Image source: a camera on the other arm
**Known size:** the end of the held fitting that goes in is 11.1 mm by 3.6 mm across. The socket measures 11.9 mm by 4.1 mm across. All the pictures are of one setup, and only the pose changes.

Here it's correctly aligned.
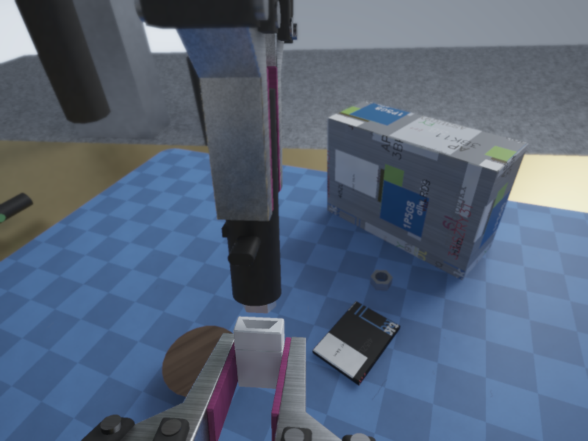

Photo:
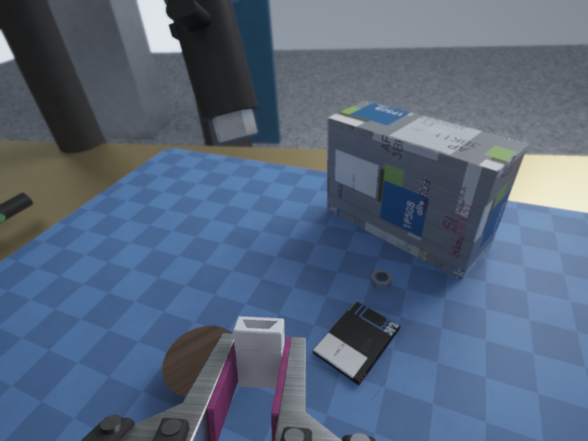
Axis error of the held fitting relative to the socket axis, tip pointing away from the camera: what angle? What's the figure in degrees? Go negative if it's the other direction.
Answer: -12.9
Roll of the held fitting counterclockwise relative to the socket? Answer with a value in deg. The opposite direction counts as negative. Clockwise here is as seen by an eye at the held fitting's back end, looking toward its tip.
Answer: 0.0
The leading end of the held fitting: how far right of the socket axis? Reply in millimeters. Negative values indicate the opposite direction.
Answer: -2.8
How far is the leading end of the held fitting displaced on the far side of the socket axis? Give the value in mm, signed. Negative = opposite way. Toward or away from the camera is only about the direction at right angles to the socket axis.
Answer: 2.7
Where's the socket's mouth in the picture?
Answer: (258, 324)
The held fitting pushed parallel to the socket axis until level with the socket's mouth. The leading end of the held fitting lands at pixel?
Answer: (249, 319)
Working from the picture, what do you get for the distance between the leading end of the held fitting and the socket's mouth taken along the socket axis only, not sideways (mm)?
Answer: 58.6 mm
